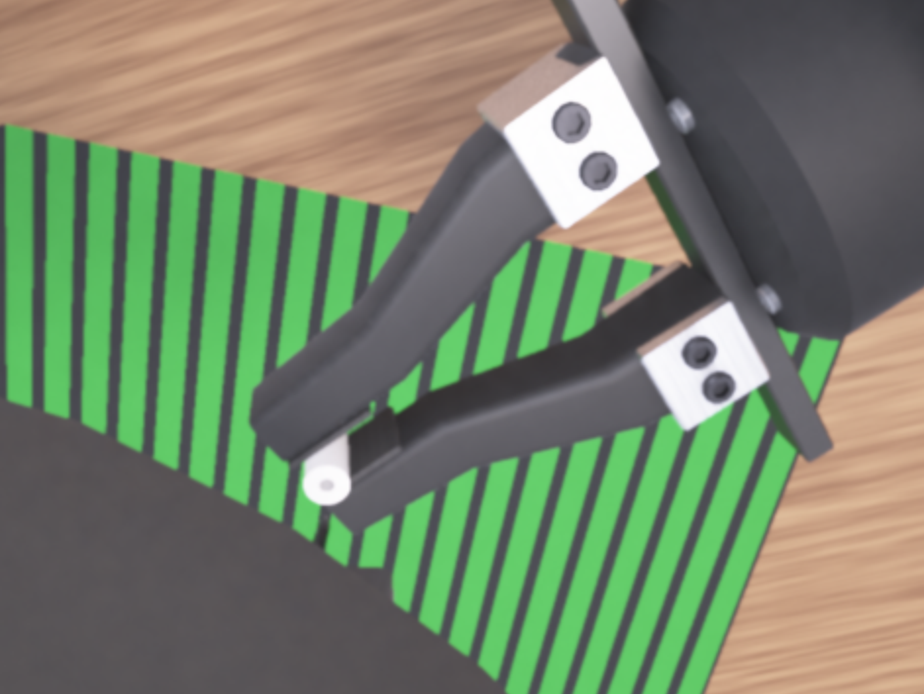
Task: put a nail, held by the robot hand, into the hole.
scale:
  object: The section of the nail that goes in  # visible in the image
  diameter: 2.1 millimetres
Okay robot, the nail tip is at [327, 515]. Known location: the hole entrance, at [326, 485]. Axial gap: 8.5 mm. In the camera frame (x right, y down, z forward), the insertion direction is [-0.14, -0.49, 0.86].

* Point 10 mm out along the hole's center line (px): [327, 521]
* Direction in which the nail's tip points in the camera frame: [0.01, -0.43, 0.90]
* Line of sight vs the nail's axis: 33°
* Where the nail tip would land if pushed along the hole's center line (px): [326, 485]
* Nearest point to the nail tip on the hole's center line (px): [327, 515]
